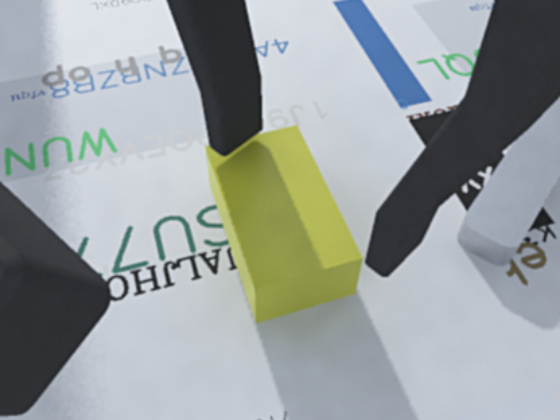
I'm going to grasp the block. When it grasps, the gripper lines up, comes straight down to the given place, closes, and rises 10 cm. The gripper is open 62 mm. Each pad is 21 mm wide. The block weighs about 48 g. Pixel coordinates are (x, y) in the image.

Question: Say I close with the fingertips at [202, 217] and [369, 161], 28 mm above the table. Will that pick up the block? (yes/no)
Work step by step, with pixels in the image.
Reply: Way in: clear.
Between the pads: nothing. They close 4 mm short of it.
Answer: no
